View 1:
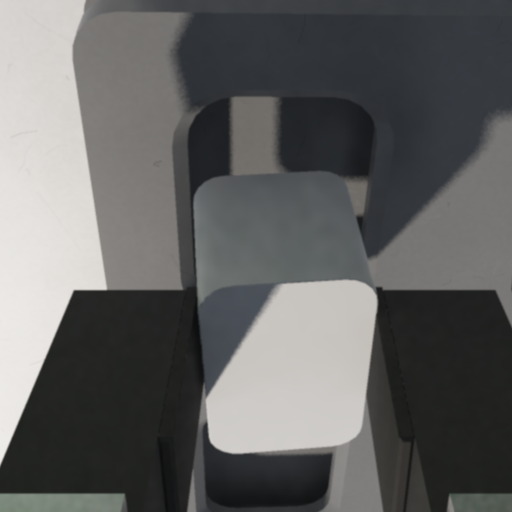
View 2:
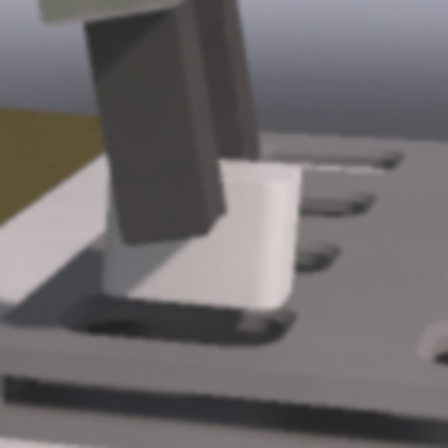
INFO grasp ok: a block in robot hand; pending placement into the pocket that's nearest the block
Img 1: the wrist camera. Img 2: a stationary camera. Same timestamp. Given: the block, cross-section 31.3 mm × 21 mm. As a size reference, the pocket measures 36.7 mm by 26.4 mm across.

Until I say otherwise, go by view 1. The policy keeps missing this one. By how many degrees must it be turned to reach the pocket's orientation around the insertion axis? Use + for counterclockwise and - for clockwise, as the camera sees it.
-2°
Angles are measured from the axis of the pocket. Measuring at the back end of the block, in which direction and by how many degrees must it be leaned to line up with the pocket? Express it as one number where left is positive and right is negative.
+3°
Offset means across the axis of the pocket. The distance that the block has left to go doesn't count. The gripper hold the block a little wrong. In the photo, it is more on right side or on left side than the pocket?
Left side
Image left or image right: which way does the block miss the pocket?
Image left
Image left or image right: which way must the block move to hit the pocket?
Image right
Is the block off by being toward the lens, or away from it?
Away from the lens, 3.6 mm.
